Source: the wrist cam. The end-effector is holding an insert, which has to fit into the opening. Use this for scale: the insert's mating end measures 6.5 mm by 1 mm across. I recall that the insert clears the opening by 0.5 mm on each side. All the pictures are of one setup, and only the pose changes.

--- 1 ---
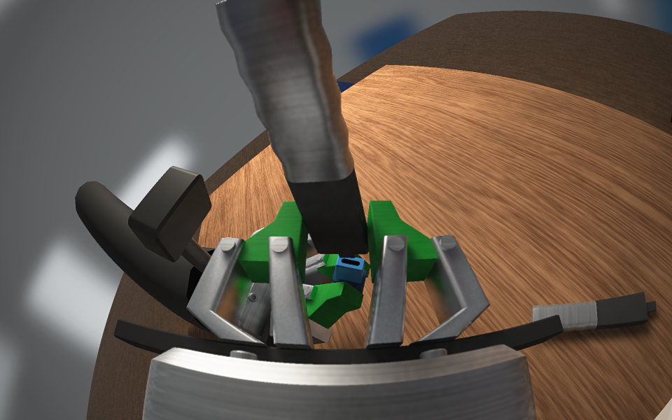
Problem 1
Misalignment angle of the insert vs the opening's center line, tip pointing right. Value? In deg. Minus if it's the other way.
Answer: +9
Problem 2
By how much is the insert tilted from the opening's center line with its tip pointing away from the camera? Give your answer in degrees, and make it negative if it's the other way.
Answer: +5
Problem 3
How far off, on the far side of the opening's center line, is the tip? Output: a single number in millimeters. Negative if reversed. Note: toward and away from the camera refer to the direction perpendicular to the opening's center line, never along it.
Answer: +1
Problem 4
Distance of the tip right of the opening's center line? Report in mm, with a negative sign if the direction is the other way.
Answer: -1
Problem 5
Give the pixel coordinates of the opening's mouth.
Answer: [350, 262]

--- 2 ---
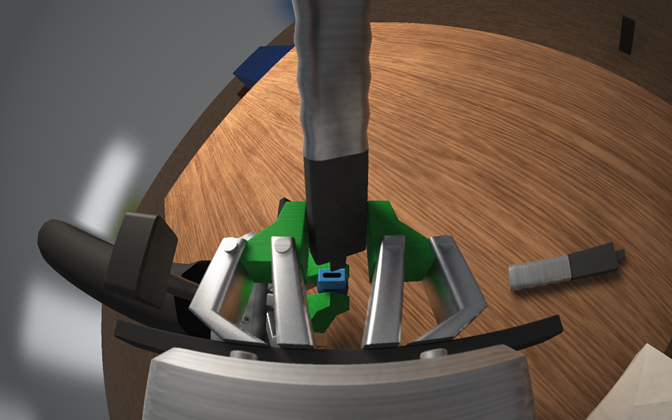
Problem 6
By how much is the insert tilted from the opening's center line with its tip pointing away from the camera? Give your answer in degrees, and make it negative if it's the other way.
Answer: -20
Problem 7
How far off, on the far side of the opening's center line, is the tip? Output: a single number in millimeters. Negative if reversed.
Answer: 0
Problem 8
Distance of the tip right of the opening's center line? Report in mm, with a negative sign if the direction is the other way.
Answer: +3
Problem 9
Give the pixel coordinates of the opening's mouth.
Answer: [332, 275]

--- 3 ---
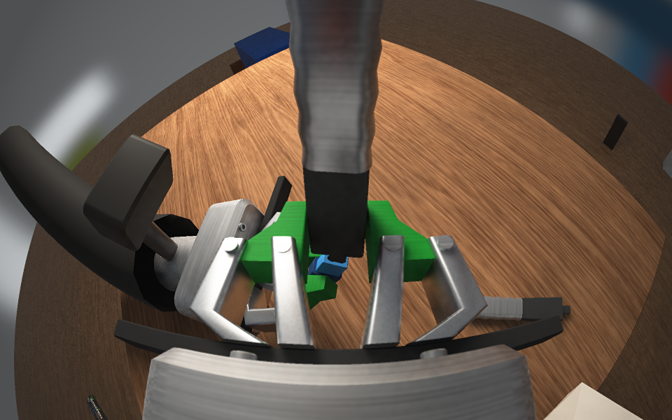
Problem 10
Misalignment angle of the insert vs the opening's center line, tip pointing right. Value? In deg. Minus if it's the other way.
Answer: +18
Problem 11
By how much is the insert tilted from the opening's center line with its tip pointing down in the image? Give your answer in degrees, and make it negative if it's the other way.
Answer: +10
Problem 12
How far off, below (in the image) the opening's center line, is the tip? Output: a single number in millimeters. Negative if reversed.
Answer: +3
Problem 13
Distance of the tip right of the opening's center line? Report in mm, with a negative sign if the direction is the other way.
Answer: -2
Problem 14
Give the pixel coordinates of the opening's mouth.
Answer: [336, 259]

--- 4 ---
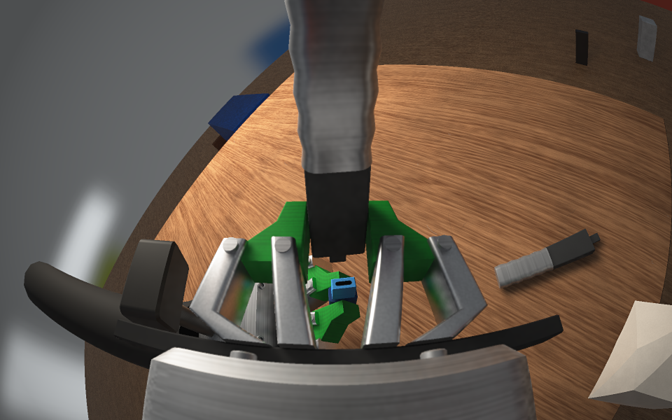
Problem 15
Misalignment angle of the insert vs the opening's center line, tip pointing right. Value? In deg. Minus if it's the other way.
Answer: +1
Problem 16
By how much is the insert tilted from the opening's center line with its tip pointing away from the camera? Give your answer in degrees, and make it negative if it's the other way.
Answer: 0
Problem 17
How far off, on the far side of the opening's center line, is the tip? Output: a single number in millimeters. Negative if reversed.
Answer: -1
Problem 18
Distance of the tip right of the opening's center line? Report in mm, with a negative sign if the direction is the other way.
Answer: -3
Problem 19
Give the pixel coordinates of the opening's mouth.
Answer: [343, 283]

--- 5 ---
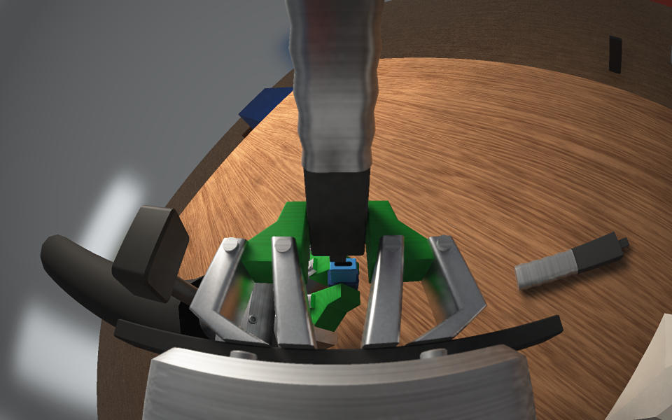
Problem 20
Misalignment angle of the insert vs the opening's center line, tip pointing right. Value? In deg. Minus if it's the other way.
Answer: -1
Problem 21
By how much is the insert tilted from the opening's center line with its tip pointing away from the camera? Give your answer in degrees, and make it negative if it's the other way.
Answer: 0
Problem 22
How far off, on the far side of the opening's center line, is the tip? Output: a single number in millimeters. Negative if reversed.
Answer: -3
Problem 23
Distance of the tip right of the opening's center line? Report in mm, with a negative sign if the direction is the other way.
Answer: -2
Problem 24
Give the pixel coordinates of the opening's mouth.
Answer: [343, 264]
